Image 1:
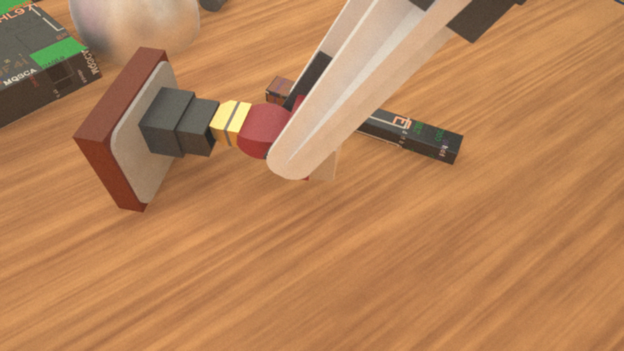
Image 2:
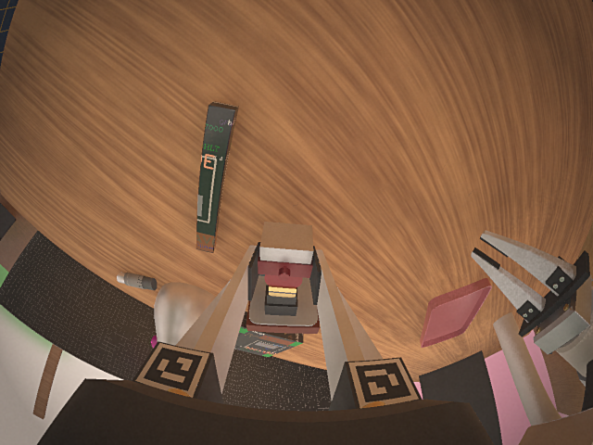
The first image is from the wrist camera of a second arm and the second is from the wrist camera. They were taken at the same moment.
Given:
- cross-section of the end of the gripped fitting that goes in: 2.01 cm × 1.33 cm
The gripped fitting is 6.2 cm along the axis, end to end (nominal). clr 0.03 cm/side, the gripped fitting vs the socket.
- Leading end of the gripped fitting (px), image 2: [282, 291]
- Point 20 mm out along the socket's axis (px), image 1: [252, 135]
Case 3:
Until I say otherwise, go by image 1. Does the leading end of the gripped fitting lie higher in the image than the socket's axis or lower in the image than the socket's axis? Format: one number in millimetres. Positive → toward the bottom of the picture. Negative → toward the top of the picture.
-3.4
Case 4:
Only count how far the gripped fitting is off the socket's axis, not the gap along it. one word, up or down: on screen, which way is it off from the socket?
up
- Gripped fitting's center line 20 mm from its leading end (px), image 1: [255, 129]
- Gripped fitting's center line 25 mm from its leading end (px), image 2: [283, 272]
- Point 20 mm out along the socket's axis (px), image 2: [283, 272]
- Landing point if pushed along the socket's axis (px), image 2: [282, 292]
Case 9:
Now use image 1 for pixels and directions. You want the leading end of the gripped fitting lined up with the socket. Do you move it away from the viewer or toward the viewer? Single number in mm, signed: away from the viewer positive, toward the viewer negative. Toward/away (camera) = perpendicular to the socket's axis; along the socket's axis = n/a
4.1
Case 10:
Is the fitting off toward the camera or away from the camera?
toward the camera
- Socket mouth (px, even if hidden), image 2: [282, 287]
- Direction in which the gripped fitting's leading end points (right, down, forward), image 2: [-0.08, 0.73, 0.68]
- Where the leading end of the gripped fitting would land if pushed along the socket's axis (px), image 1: [212, 121]
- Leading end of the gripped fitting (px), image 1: [216, 122]
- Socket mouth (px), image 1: [214, 129]
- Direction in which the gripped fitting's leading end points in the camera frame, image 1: [-0.98, -0.18, 0.12]
